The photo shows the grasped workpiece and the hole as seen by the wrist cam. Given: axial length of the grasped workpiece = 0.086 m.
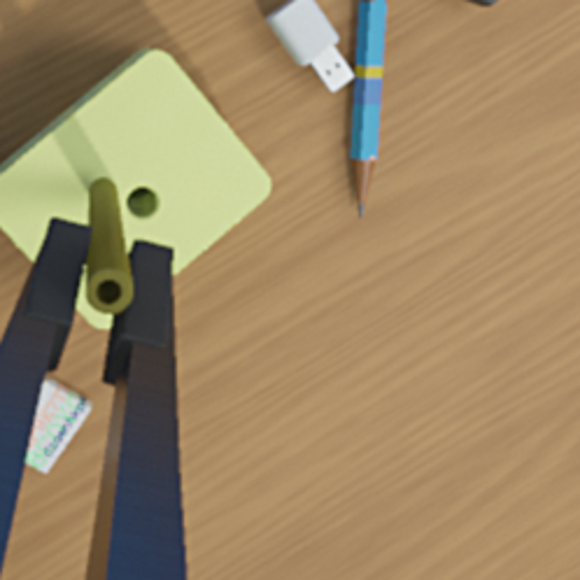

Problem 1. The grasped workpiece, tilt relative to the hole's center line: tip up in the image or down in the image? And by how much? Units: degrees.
0°
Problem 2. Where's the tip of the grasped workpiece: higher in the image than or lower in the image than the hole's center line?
higher
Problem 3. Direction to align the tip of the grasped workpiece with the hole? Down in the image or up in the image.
down
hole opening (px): (141, 202)
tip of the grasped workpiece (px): (103, 191)
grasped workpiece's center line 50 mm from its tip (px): (105, 237)
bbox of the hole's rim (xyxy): [125, 186, 157, 218]
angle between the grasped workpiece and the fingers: 30°
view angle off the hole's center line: 12°
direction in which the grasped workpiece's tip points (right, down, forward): [-0.17, -0.14, 0.98]
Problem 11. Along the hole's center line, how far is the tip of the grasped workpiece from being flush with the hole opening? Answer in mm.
Hard to tell when looking along the axis: roughly 0 to 9 mm. A look from the side would help.
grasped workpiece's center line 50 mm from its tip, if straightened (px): (105, 237)
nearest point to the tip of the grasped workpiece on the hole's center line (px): (142, 203)
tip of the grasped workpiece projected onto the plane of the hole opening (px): (103, 190)
